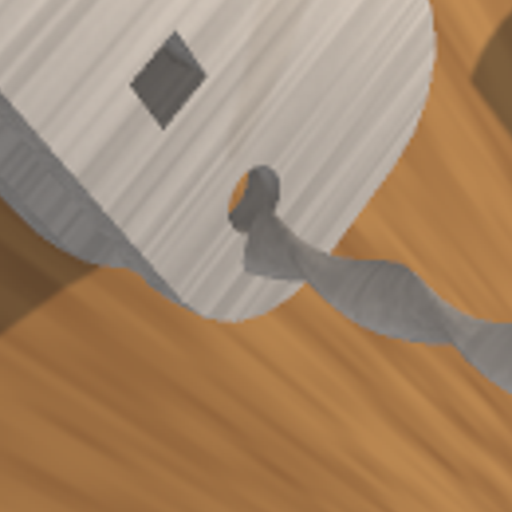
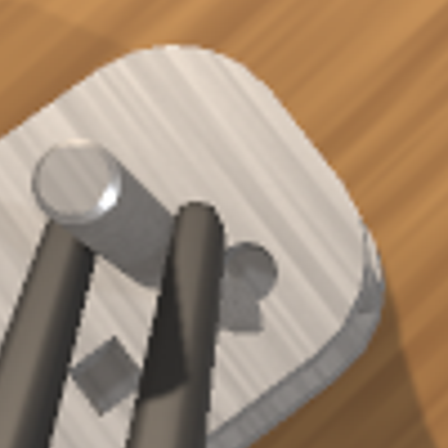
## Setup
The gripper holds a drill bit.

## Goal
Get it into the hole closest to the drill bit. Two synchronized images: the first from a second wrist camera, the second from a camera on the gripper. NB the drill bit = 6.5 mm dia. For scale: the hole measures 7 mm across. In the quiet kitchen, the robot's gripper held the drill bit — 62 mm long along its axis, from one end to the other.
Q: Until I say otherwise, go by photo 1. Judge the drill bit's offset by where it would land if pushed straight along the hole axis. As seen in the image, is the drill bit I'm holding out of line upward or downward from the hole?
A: downward
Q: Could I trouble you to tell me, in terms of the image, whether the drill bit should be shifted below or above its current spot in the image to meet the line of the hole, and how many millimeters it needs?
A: Above, 3.3 mm
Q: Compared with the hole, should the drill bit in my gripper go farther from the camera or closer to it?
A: It should go farther from the camera.
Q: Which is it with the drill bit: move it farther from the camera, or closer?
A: Move it farther from the camera, 5.0 mm.
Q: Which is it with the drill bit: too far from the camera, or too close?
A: Too close to the camera, 5.0 mm.
